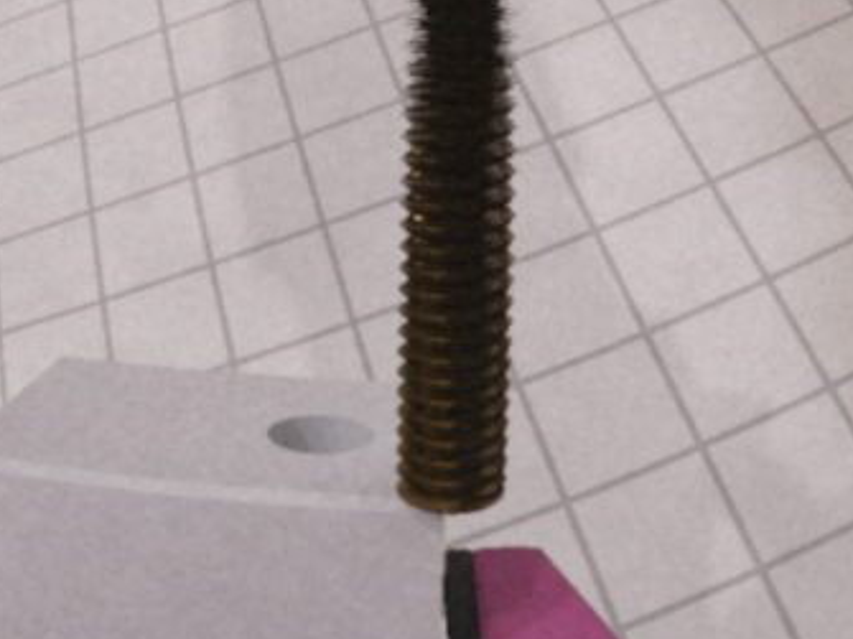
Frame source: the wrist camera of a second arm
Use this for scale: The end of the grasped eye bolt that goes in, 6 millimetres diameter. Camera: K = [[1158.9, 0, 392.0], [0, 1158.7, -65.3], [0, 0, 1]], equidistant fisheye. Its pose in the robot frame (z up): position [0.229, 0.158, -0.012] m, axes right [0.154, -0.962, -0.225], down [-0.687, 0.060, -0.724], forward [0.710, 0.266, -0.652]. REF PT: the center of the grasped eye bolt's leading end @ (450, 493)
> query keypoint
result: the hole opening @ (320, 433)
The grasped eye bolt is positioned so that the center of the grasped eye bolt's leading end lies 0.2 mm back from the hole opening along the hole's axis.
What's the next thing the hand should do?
Move the grasped eye bolt 7.4 mm left and 8.9 mm farther from the camera. Then slide it straight in.

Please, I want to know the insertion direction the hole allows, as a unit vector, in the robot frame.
[-0.73, 0.07, -0.68]

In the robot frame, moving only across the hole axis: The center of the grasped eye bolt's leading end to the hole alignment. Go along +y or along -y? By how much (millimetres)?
+y, 9.5 mm

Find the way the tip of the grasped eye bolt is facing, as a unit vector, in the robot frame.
[-0.71, 0.06, -0.70]

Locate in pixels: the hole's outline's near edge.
(317, 454)

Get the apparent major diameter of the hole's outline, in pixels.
108 px

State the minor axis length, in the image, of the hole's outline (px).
39 px

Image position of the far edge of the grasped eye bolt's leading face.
(448, 471)

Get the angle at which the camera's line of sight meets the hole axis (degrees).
68°

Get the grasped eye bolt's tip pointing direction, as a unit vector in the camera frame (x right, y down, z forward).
[-0.01, 1.00, -0.03]

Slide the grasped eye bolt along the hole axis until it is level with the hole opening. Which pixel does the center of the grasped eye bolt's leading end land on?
(450, 496)
